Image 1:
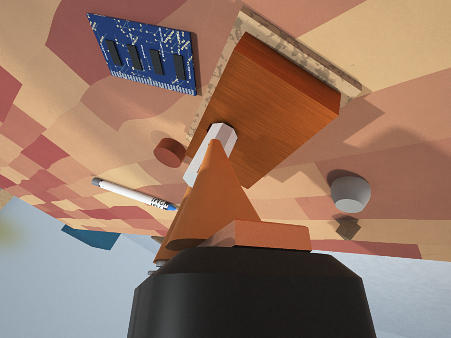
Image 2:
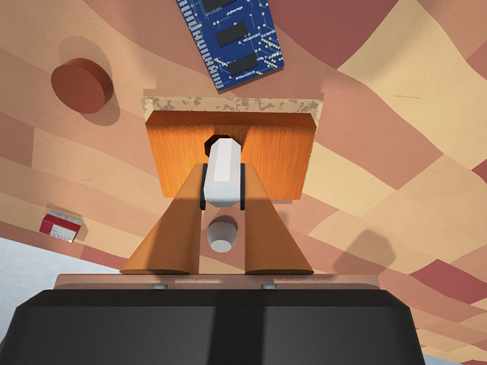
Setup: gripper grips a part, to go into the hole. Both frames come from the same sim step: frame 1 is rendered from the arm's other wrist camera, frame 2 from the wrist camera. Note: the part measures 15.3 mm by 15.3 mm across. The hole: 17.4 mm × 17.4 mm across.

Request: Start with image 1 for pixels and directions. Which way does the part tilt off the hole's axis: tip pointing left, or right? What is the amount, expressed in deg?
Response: 0°
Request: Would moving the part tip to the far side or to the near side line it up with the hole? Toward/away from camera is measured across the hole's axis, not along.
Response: far side
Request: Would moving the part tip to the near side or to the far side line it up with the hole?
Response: far side
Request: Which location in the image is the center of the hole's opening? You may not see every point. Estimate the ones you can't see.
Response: (221, 135)
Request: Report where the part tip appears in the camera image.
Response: (223, 134)
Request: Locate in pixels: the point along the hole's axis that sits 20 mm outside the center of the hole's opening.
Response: (208, 161)
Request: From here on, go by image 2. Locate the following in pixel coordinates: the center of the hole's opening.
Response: (221, 149)
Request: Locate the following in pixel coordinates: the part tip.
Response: (226, 151)
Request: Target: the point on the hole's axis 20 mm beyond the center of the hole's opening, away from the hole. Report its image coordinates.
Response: (218, 172)
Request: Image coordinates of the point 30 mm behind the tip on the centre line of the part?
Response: (222, 188)
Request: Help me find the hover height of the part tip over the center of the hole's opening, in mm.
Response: 1.3 mm
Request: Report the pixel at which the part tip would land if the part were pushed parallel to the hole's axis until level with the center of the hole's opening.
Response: (226, 149)
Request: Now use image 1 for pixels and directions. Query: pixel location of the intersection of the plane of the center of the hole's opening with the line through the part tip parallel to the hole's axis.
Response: (224, 132)
